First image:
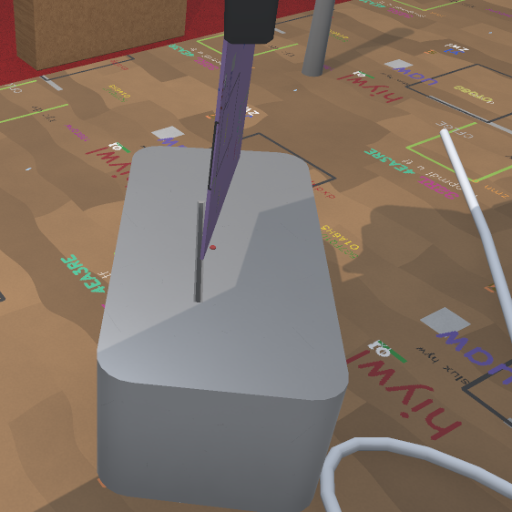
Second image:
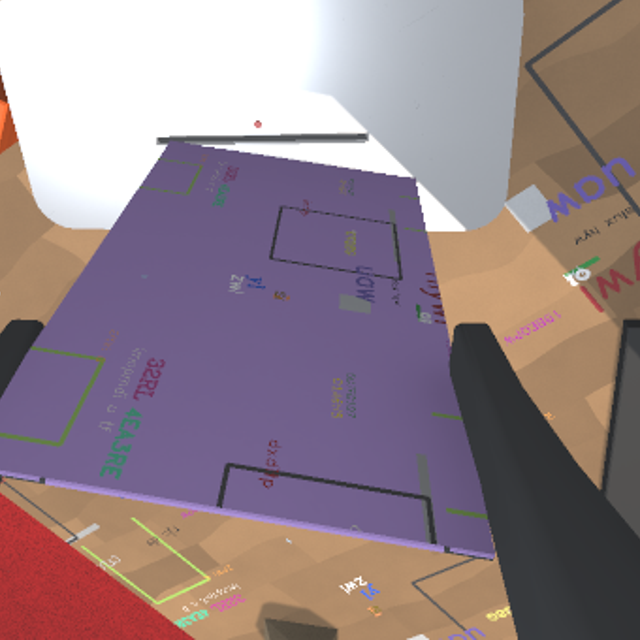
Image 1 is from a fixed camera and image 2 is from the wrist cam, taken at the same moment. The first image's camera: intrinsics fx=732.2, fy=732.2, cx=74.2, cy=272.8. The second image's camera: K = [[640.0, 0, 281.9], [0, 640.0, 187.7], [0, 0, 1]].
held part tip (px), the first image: (221, 204)
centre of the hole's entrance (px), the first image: (199, 246)
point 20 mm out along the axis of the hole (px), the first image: (205, 194)
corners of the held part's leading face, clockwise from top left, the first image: (236, 159), (238, 159), (204, 257), (201, 256)
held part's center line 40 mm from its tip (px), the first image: (237, 74)
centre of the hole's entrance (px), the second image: (259, 139)
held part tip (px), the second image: (292, 160)
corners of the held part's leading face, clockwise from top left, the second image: (176, 141), (409, 176), (408, 180), (176, 144)
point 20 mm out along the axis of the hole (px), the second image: (245, 171)
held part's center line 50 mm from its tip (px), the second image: (264, 296)
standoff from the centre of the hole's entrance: 24 mm
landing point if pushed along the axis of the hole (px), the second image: (303, 122)
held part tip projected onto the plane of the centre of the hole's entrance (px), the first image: (213, 269)
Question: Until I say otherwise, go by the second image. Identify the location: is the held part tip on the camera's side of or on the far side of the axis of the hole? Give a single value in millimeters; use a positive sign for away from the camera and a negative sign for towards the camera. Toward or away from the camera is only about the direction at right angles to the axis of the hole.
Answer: -9
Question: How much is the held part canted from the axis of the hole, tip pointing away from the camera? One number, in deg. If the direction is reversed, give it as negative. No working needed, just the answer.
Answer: 1
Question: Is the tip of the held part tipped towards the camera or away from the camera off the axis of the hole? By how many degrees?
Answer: away, 1 deg
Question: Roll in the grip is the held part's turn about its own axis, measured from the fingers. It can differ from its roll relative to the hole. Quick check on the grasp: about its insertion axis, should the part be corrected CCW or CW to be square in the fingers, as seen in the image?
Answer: CCW
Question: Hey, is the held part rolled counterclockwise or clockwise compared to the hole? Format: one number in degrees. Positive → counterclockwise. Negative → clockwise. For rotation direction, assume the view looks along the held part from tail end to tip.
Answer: -11
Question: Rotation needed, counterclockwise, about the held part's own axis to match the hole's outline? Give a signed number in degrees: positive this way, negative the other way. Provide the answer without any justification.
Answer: 11
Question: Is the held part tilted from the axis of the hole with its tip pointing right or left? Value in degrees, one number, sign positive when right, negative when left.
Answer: -2
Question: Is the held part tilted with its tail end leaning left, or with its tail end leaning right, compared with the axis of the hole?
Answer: right
